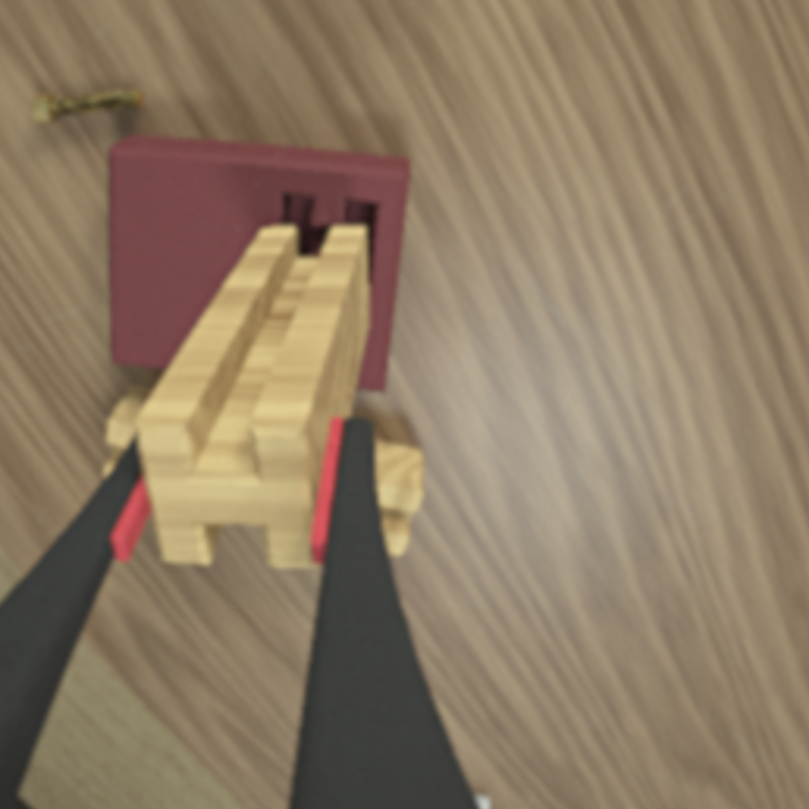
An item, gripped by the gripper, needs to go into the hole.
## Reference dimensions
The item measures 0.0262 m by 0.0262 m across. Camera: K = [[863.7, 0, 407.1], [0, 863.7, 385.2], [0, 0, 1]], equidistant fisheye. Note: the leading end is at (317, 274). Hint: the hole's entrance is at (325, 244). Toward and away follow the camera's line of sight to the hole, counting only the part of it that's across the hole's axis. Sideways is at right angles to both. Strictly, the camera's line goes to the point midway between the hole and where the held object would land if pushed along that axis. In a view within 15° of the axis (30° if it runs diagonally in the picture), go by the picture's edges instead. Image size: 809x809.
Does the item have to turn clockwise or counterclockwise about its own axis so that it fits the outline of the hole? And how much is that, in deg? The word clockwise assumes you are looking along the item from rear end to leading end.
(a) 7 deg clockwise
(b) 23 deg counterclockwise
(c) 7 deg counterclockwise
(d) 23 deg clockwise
a
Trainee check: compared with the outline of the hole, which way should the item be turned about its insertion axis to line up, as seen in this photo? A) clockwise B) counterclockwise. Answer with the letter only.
A
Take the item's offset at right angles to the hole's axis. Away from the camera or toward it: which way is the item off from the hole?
away
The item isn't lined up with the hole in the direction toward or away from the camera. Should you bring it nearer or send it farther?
Nearer
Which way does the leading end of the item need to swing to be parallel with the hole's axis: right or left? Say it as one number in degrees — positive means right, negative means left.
-1
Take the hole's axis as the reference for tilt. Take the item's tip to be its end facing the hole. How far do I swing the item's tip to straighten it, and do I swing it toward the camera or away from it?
2°, away from the camera
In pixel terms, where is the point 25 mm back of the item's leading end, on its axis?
(302, 310)
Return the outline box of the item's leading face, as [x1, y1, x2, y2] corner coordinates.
[269, 230, 364, 316]
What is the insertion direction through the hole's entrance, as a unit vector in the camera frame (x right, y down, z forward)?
[0.01, -0.43, 0.90]
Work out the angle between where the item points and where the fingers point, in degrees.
3
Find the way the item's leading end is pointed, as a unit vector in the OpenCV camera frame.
[0.04, -0.45, 0.89]
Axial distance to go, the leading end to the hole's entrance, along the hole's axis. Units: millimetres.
Hard to tell at this size: roughly 3 to 28 mm. A closer look would settle it.
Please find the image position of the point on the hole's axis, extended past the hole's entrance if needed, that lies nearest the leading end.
(317, 268)
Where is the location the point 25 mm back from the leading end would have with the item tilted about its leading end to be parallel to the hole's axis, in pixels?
(305, 308)
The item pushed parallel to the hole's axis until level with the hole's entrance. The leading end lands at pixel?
(326, 249)
